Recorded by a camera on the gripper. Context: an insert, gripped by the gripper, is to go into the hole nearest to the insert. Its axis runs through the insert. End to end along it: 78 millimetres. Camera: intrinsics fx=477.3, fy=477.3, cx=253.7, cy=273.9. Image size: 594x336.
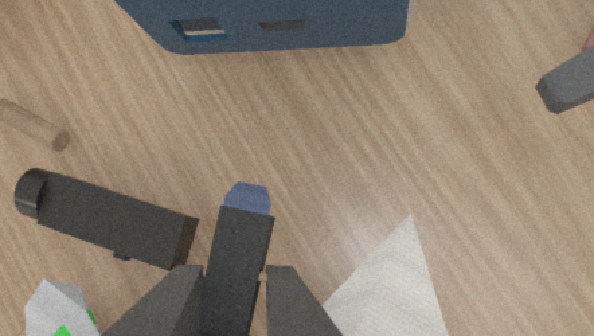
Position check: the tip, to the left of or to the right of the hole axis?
left
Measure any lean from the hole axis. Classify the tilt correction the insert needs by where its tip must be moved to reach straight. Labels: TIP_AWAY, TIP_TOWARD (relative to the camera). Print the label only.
TIP_AWAY
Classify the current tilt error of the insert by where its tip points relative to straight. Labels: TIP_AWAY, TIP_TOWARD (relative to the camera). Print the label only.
TIP_TOWARD
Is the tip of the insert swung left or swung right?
It's swung right.
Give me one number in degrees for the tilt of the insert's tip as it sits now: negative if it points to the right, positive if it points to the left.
-10°
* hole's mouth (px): (283, 25)
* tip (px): (253, 184)
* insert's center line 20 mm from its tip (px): (237, 258)
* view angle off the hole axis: 65 degrees
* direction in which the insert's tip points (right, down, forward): [0.22, -0.97, -0.08]
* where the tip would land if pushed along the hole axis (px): (262, 25)
